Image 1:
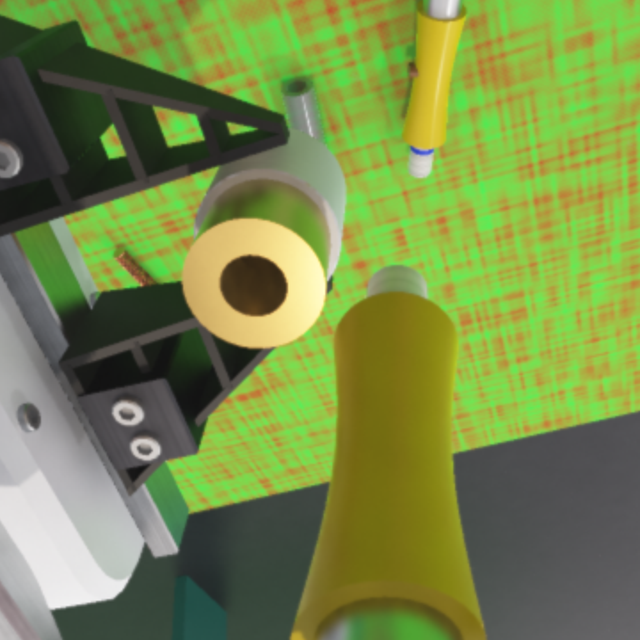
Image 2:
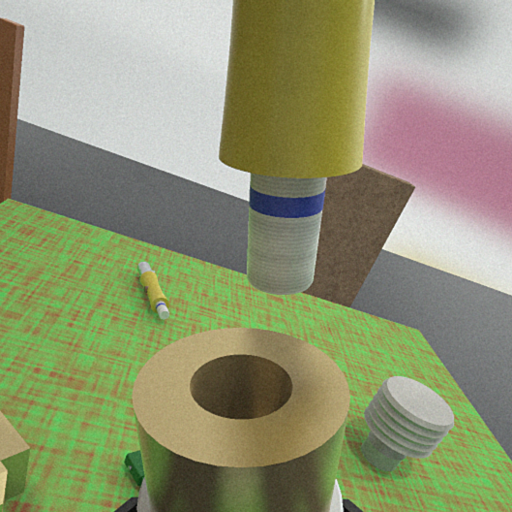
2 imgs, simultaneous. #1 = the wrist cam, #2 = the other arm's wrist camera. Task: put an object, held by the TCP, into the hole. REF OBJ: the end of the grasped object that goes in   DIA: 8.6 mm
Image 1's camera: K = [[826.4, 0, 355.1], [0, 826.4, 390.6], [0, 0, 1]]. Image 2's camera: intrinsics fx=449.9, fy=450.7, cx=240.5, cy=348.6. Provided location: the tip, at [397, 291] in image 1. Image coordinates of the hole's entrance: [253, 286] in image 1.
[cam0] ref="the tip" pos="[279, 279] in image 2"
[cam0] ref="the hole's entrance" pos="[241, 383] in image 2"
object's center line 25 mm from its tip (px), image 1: [394, 393]
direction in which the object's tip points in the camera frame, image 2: [-0.03, 0.81, 0.59]
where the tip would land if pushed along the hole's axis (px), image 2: [278, 289]
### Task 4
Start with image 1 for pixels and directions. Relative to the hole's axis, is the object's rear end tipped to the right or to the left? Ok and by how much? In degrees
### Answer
1° left
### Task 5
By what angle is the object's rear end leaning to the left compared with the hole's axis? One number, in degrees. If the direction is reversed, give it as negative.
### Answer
+1
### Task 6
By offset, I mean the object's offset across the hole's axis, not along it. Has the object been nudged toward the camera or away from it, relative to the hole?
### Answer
Toward it
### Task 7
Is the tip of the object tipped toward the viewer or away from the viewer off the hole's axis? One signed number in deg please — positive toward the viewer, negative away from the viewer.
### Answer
+2
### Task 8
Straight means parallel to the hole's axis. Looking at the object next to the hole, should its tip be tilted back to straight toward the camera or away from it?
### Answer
Its tip should be tilted back away from the camera.
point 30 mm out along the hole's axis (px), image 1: [218, 405]
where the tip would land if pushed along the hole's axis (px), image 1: [396, 286]
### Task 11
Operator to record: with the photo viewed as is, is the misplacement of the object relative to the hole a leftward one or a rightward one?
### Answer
Rightward
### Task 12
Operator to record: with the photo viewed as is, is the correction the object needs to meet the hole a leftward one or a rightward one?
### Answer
Leftward
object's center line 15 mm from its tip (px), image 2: [289, 157]
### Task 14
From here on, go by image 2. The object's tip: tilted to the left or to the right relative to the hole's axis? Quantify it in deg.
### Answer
1° left
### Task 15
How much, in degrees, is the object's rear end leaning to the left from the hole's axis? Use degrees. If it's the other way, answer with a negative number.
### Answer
-1
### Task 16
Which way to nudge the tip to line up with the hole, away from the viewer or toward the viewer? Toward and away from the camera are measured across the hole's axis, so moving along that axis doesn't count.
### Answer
toward
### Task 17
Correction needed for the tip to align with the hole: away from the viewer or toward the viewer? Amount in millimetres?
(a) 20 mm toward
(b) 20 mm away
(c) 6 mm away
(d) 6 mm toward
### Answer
a
